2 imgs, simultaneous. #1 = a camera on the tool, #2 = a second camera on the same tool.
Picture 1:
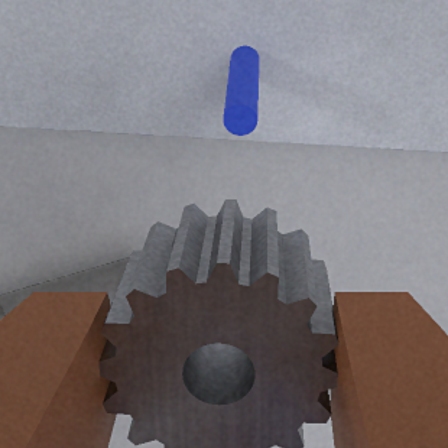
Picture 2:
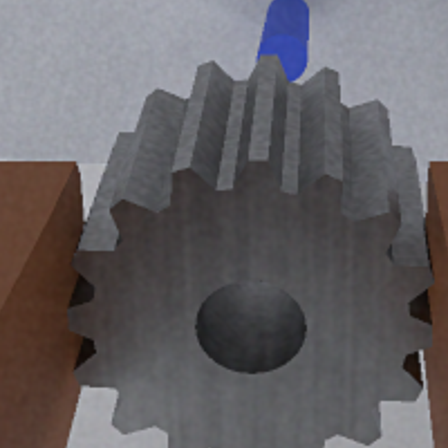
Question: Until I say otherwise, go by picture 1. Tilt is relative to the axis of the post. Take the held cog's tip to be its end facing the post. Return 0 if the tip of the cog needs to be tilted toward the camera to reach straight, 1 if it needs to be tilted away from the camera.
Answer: 0
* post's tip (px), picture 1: [240, 120]
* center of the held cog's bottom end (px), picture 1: [226, 295]
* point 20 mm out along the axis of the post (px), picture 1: [235, 184]
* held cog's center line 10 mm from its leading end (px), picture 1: [221, 344]
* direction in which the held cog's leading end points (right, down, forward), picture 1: [0.00, -0.35, 0.94]
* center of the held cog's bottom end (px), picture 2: [263, 199]
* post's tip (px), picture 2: [282, 59]
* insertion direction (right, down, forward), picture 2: [0.00, -0.18, 0.98]
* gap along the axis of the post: 44.2 mm
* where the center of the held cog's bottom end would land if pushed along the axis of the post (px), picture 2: [282, 60]
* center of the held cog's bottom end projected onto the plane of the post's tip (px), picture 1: [240, 119]
